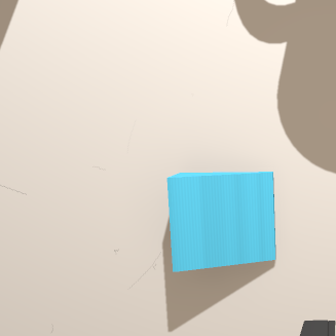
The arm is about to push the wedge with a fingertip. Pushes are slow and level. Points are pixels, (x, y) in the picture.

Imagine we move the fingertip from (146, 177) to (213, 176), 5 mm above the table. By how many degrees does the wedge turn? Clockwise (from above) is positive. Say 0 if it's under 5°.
48
